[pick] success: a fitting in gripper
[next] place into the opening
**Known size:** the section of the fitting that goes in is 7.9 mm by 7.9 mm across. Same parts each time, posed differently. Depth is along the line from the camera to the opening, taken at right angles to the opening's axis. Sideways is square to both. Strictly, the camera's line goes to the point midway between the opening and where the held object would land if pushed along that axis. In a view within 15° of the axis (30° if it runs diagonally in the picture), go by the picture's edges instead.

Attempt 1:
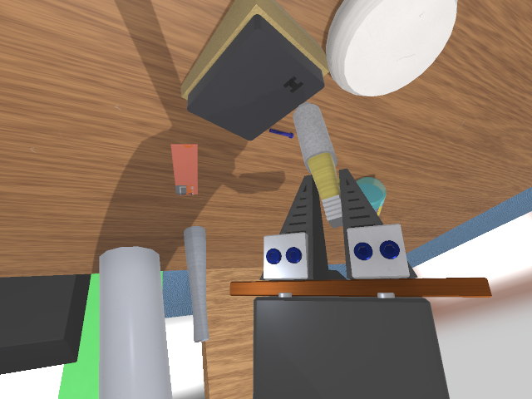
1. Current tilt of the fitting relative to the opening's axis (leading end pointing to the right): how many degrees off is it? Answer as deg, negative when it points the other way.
-5
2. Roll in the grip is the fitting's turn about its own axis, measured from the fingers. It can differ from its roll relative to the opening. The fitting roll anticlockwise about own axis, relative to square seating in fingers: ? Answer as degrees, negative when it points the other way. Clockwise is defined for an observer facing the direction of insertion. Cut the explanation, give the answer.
1
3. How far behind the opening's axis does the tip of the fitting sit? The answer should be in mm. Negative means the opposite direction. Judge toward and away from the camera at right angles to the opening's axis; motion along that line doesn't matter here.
6
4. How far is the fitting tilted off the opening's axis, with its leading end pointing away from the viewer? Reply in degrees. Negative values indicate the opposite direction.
6
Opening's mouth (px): (293, 84)

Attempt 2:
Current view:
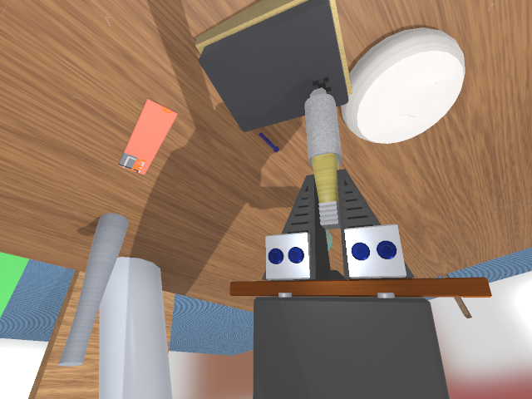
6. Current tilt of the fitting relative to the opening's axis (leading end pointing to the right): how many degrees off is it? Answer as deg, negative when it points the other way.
-2
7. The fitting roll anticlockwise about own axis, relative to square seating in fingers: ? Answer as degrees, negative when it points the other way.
0
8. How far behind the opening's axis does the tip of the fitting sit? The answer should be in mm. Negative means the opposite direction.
0
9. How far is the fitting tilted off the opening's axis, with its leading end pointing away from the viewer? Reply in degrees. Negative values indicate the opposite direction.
-16
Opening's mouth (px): (321, 86)

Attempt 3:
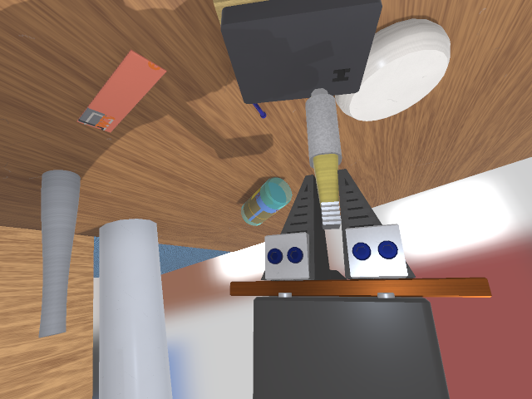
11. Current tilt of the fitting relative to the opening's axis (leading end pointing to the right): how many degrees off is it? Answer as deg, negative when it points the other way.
0
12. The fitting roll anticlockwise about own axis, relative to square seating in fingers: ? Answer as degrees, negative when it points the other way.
-12
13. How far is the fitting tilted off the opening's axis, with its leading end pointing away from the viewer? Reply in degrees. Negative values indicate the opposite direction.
0
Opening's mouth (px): (341, 75)

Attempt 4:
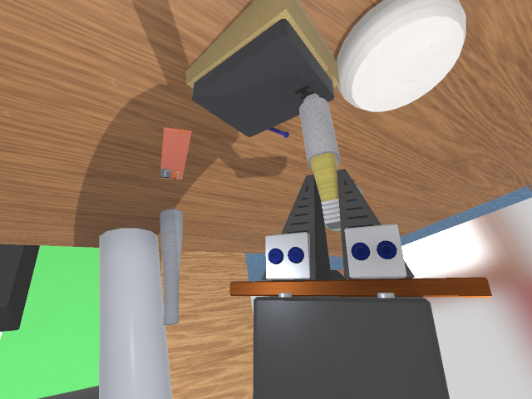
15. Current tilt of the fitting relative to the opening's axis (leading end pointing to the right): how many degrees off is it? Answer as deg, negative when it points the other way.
-5
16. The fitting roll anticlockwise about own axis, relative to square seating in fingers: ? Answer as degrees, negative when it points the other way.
0
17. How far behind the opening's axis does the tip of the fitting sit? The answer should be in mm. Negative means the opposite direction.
-3
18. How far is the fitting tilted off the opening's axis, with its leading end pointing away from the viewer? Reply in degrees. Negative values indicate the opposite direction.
3
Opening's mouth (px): (304, 92)

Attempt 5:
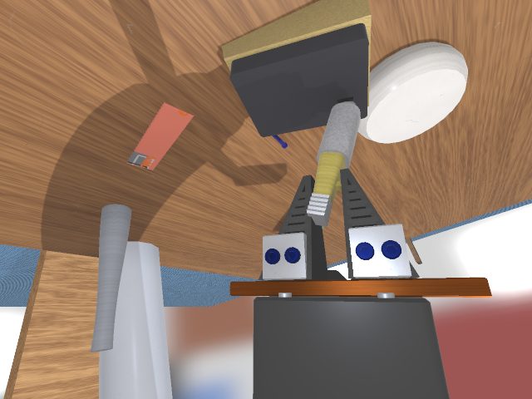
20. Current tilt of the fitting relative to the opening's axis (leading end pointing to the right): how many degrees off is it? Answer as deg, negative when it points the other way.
15
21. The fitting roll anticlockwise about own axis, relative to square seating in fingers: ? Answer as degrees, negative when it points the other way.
-6
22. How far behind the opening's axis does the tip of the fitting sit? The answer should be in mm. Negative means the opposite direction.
-2
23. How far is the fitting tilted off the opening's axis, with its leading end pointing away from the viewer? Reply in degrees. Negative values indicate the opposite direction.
9
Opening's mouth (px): (345, 103)

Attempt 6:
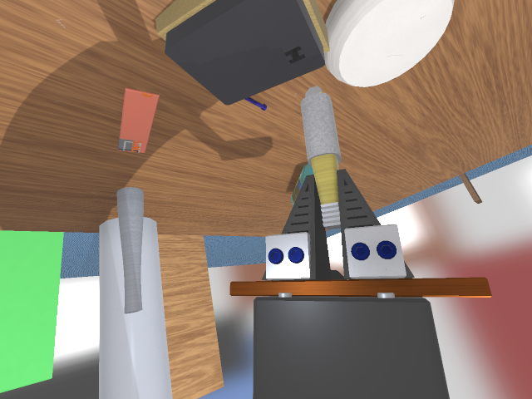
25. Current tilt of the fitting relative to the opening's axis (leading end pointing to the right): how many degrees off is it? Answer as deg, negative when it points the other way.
-2
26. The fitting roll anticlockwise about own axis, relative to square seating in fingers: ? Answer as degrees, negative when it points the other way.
0
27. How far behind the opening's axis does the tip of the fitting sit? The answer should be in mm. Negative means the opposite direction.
8
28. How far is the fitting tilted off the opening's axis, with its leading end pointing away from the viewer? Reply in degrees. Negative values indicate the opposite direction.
0
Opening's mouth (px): (295, 55)

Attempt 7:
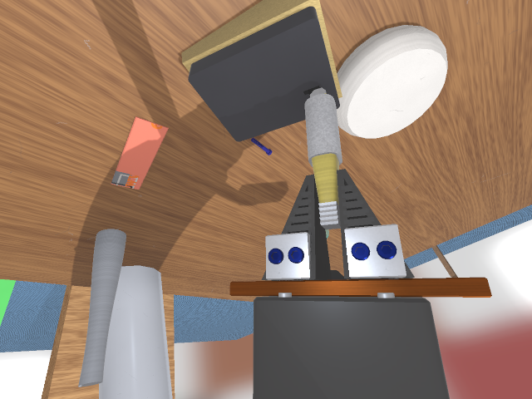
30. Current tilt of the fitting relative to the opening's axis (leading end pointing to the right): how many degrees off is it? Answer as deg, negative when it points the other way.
4
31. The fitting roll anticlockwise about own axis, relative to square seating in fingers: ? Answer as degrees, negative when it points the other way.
0
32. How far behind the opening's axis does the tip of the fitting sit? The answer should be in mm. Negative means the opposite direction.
-2
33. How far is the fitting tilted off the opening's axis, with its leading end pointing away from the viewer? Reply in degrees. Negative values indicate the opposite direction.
-11
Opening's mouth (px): (313, 94)

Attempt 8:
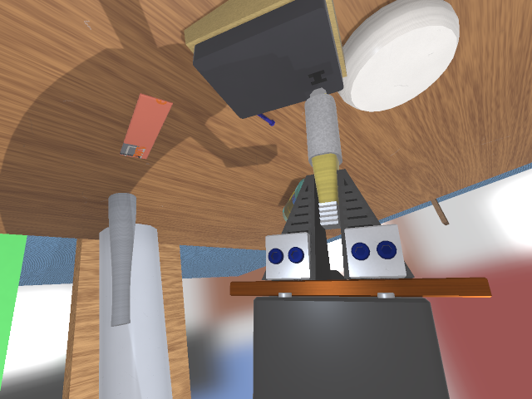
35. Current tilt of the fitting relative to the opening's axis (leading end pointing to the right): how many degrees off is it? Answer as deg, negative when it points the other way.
0
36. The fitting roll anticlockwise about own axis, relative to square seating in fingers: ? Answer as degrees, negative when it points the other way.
0
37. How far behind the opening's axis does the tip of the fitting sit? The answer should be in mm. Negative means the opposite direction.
0
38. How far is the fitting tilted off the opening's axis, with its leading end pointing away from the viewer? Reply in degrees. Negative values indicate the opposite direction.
0
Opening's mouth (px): (317, 77)
